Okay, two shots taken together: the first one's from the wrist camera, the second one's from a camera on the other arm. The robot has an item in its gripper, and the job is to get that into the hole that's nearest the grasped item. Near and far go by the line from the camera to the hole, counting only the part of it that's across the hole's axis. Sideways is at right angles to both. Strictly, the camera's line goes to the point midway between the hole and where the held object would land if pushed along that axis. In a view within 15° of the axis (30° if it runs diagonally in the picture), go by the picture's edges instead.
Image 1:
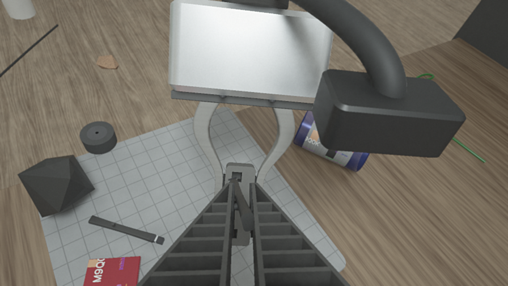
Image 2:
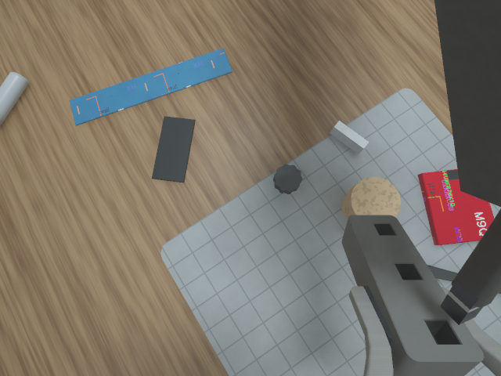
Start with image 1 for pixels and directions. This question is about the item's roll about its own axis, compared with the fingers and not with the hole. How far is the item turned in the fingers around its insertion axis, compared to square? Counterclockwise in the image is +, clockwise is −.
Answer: 14.3°

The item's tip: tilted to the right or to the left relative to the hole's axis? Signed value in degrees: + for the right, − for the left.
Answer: -4.7

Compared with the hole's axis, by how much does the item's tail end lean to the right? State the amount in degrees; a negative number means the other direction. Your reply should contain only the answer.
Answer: 4.7

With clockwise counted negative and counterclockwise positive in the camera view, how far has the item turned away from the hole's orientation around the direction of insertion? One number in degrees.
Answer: +19.2°

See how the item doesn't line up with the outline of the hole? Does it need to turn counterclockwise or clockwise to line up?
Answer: clockwise

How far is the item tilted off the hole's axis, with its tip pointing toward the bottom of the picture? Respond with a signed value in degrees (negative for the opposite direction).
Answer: -0.4

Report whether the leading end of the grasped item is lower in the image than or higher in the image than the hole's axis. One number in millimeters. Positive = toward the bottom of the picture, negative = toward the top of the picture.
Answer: 2

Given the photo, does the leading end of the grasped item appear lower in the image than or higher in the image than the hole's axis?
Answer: Lower
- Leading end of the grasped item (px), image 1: [233, 181]
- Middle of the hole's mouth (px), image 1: [236, 177]
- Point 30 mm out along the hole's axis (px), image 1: [237, 186]
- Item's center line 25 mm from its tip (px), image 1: [236, 190]
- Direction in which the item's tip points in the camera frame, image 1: [-0.17, -0.09, 0.98]
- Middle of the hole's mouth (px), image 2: [442, 331]
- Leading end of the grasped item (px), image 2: [456, 312]
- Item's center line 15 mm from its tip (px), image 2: [477, 281]
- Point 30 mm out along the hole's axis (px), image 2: [494, 269]
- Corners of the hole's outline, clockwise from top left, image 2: [425, 320], [447, 320], [461, 343], [437, 343]
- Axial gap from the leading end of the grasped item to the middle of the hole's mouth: 7 mm
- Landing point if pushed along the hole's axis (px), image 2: [446, 324]
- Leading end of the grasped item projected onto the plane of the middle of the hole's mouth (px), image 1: [233, 179]
